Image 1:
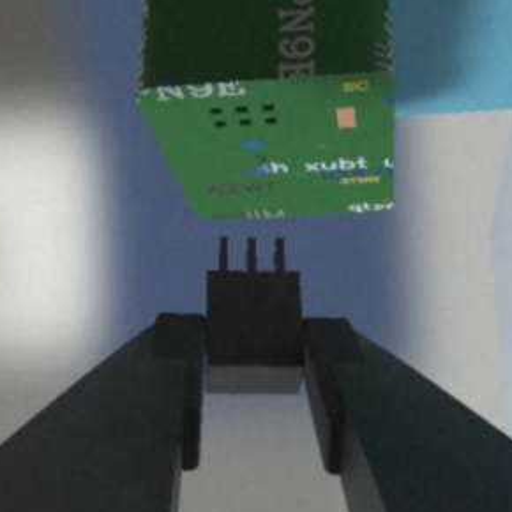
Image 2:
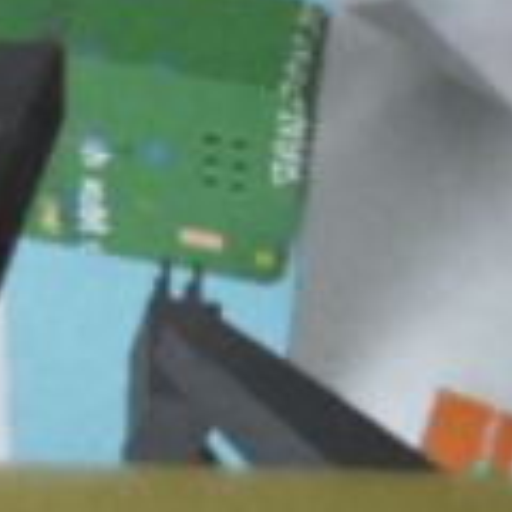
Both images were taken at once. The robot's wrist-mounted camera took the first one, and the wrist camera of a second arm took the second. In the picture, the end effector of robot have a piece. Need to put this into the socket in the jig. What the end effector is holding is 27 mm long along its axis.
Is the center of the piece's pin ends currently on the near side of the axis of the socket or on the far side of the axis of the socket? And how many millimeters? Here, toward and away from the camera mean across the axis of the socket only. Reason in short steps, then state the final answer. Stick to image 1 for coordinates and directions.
Image 1: tip at (250, 247), socket at (243, 116)
Image 2: tip at (174, 282), socket at (225, 165)
Let g be the gap along the axis, d the offset away from image 1's camera, and s the offset to the right in image 1
s ≈ 1.7 mm
In image 1 it looks 24.1 mm out along the axis: 0.87 g + 0.49 d = 24.1
In image 2 it looks -2.7 mm across the axis (right is positive): -1.0 d - 0.01 s = -2.7
Solving: g = 26.2 mm, d = 2.7 mm
=> 2.7 mm to the far side
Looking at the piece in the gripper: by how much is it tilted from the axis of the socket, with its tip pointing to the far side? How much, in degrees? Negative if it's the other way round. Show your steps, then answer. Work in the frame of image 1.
If it were straight, the piece would be seen about 69° from end-on
It's seen about 56° from end-on
Its tail end leans 69 - 56 = 13° to the near side, so its tip points to the far side
=> +13
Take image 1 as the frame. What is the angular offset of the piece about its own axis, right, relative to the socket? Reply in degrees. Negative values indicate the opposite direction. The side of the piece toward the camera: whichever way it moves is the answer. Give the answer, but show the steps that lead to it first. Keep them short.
Across its tip, its midline runs from (219, 246) to (282, 247)
Matched to the socket, that would run from (219, 250) to (282, 244)
So it's rolled about 11° right
=> +11
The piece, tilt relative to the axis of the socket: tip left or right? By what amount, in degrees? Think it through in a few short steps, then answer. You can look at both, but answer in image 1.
Tip at (250, 247)
20 mm back along its center line: (252, 343)
If it were straight, that would be at (249, 353)
The difference has a component of 2.9 px right
At about 5.74 px/mm, that's 2.9 / 5.74 = 0.5 mm
Its tail end leans asin(0.5 / 20) = 1° that way, so its tip points left
=> 1° left
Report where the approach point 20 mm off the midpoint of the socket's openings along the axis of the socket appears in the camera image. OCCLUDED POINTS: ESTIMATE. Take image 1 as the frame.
(242, 211)
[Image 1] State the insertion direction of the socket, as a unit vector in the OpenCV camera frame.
[0.03, -0.92, 0.39]
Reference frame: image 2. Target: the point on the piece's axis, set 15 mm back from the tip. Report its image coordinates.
(173, 363)
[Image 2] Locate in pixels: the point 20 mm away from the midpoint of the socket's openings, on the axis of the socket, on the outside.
(200, 251)
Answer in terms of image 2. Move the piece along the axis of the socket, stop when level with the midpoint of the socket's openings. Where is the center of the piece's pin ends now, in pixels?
(208, 167)
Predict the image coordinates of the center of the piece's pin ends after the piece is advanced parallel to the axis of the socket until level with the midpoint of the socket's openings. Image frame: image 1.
(252, 123)
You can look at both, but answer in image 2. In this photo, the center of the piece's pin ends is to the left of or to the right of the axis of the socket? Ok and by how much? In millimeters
2.7 mm left
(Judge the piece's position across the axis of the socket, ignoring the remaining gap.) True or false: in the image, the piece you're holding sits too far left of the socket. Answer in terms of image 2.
True
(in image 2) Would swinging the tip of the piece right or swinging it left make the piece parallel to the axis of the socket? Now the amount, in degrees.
13° right
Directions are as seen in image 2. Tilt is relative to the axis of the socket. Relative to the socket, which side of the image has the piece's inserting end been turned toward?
Left
